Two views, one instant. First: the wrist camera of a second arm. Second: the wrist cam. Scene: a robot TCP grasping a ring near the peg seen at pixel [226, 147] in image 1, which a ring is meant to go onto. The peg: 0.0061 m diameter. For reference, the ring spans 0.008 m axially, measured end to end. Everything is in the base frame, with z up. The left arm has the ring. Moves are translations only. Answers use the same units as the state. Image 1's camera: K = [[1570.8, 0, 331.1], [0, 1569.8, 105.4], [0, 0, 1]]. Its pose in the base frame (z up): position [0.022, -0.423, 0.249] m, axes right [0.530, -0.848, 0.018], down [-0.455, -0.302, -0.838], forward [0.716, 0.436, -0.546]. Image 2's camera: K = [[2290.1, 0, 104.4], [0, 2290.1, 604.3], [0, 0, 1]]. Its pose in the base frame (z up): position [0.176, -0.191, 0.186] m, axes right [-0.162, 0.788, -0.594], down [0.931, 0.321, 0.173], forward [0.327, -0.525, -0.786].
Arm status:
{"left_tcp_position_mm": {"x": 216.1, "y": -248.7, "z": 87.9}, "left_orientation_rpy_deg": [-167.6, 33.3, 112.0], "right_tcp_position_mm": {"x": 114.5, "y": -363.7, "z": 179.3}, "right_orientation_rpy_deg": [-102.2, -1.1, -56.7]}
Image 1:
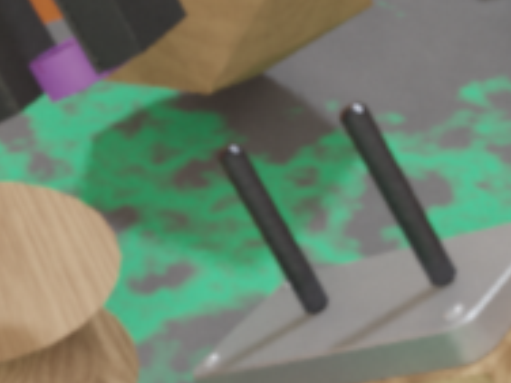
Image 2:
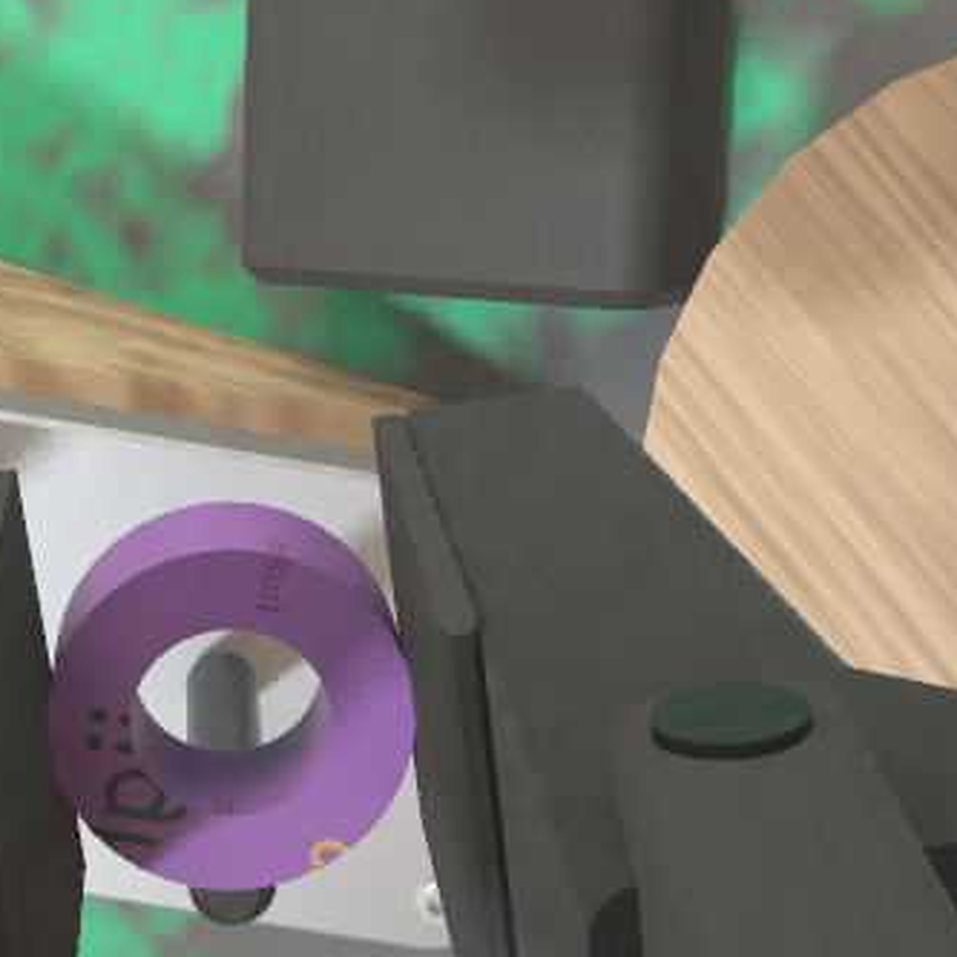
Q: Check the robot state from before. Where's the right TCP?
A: {"x": 114.5, "y": -363.7, "z": 179.3}
